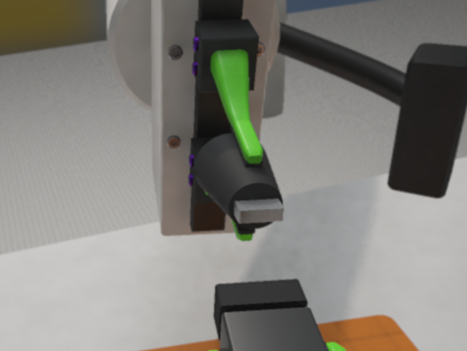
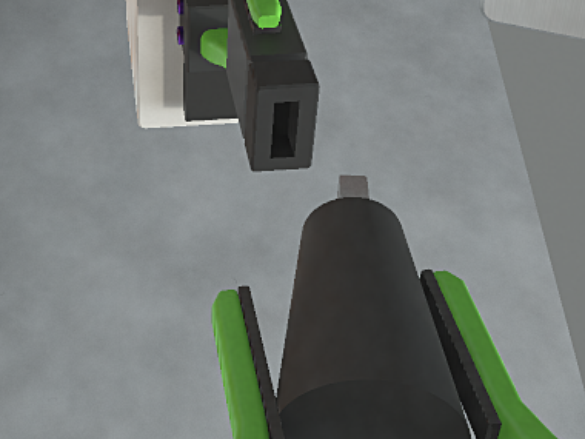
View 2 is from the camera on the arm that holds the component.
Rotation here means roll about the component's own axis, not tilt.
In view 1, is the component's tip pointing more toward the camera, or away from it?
toward
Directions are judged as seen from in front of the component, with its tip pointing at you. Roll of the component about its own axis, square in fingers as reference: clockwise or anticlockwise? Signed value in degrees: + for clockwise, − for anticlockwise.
0.1
